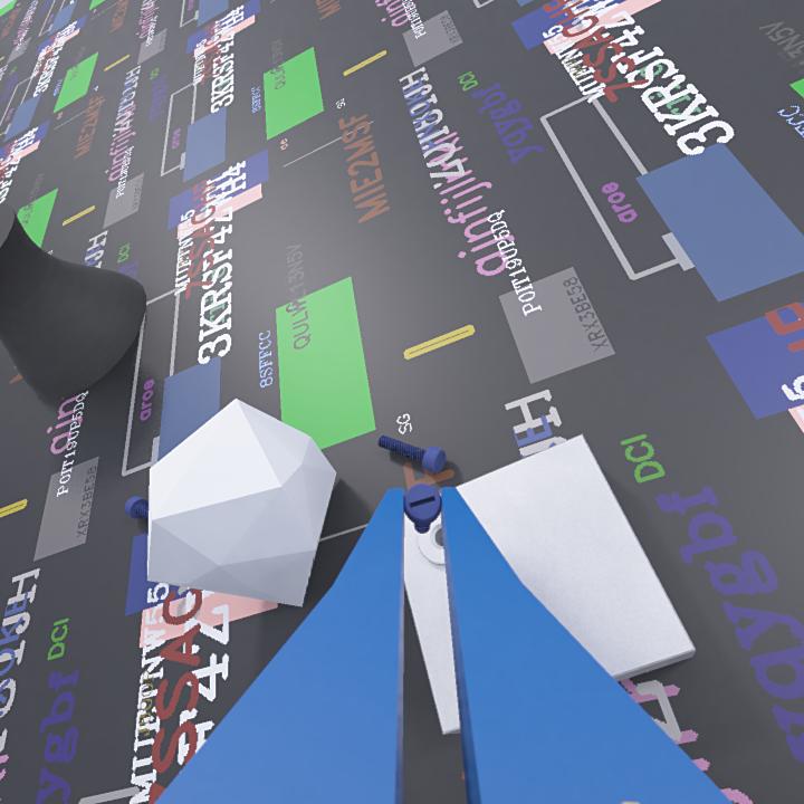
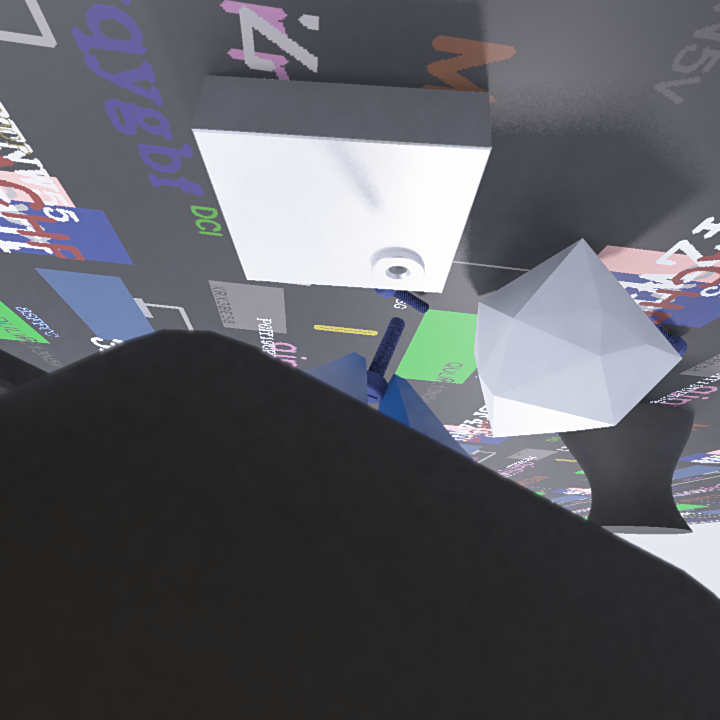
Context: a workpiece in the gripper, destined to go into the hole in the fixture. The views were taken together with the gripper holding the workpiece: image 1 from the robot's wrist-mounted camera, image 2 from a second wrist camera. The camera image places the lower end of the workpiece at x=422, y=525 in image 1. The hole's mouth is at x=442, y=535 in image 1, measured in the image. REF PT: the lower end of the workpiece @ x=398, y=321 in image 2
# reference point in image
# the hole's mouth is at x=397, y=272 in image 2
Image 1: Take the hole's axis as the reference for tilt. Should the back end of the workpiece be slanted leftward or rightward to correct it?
It should be slanted leftward.
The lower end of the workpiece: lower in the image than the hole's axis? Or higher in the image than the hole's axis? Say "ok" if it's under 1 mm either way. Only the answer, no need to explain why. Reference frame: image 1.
Lower
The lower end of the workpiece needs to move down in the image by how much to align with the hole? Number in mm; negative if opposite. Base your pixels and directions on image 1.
-2
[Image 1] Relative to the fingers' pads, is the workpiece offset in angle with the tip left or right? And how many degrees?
0°
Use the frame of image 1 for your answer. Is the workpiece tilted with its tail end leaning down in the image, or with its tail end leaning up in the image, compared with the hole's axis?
Down
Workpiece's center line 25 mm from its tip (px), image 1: x=422, y=504
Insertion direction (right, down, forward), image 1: [0.37, 0.47, 0.80]
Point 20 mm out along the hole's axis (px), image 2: x=395, y=327
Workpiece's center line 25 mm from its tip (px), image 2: x=370, y=386
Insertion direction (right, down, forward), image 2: [0.06, -0.92, 0.38]
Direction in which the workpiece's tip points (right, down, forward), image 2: [0.36, -0.77, 0.52]
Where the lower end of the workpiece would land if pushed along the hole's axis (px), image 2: x=400, y=269
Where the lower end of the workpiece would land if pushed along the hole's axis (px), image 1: x=442, y=542
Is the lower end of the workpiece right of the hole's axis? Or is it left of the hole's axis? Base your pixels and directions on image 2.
Right
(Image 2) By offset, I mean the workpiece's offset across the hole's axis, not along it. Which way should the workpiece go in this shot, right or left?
It should go left.
